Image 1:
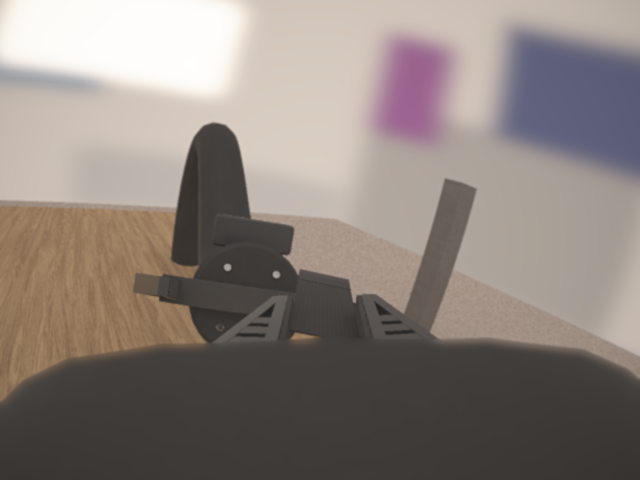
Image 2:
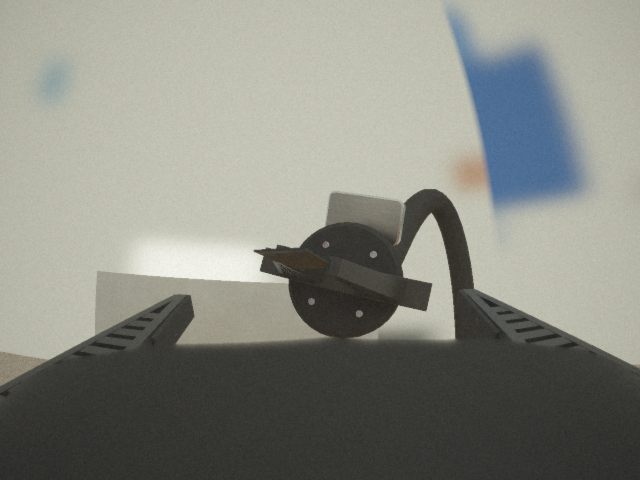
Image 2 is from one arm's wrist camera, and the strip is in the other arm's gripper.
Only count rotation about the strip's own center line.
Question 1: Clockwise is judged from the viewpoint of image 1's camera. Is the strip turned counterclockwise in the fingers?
No
